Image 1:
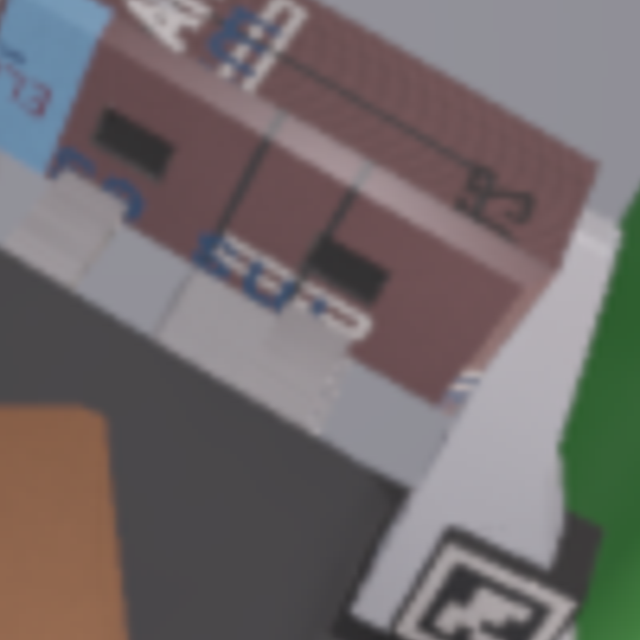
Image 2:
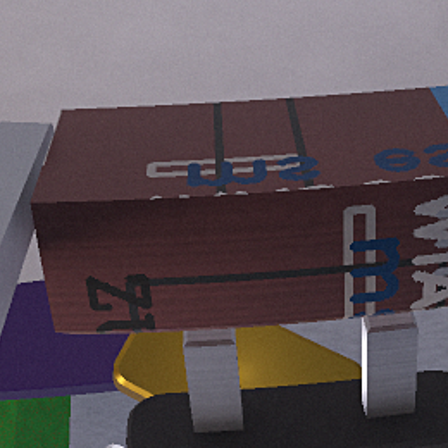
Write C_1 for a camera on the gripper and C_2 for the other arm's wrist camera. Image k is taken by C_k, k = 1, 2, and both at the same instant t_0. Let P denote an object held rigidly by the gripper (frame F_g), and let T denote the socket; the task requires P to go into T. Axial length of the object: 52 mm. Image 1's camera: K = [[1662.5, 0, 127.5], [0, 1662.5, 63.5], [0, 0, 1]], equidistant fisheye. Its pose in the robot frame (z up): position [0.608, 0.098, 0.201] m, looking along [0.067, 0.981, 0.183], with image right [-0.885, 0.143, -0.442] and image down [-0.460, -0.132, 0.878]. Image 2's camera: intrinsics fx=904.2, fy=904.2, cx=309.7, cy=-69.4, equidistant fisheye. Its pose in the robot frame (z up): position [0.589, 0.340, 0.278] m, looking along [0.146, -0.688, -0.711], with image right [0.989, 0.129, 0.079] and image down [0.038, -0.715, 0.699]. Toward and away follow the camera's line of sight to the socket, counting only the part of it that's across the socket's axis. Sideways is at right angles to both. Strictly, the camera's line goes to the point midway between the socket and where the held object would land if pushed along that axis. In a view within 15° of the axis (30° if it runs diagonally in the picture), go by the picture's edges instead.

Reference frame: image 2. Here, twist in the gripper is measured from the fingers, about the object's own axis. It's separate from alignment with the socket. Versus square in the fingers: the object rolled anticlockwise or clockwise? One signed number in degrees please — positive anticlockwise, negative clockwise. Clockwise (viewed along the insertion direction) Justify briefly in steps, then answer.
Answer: Across its tip, its midline runs from [182, 334] to [415, 314]
Square in the fingers, that would run from [188, 312] to [417, 336]
So it's rolled about 18° clockwise
=> -18
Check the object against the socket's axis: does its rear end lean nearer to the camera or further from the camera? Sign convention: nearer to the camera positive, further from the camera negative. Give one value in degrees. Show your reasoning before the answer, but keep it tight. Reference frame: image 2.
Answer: Tip at [300, 326]
10 mm back along its center line: [302, 386]
If it were straight, that would be at [302, 386]
The difference has a component of 0.6 px nearer to the camera
At about 5.12 px/mm, that's 0.6 / 5.12 = 0.1 mm
Its rear end leans asin(0.1 / 10) = 1° that way, so its tip points further from the camera
=> 1
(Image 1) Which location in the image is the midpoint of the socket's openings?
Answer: [238, 207]
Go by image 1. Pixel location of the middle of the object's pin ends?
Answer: [202, 263]
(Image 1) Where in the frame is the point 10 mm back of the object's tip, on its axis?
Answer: [152, 338]
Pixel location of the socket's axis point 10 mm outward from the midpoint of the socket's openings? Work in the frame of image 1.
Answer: [192, 276]
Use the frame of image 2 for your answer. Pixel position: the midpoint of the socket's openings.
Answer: [298, 273]
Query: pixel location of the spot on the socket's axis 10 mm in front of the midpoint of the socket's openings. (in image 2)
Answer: [301, 338]
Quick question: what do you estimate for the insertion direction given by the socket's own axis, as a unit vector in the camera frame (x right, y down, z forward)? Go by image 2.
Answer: [-0.03, -0.97, -0.23]
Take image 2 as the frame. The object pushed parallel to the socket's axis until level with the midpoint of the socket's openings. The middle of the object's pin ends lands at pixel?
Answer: [297, 274]
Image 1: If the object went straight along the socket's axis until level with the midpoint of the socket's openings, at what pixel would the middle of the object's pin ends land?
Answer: [238, 209]
